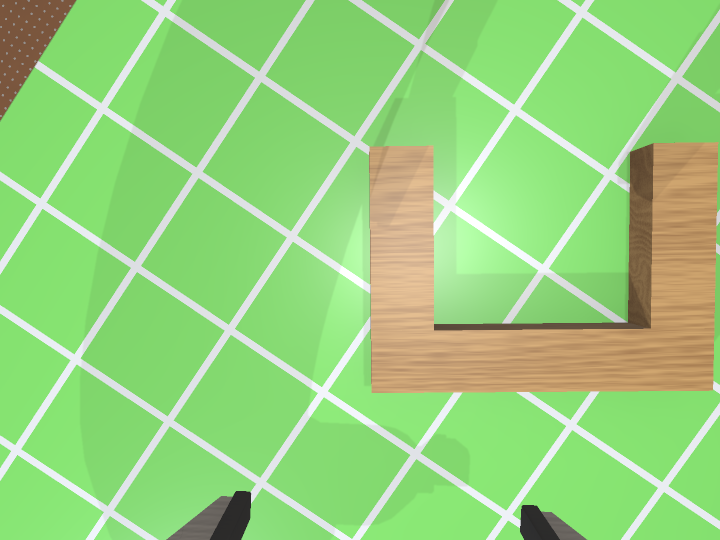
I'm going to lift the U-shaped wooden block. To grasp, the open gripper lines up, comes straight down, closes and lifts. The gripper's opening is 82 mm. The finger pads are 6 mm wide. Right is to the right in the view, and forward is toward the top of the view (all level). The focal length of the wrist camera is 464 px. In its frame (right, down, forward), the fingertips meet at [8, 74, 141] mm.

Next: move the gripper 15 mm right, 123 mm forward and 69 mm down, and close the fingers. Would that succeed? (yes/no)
yes

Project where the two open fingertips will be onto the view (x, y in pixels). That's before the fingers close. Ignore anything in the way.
[320, 147] and [506, 155]

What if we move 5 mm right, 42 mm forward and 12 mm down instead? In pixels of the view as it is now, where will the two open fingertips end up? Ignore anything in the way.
[274, 359] and [525, 371]
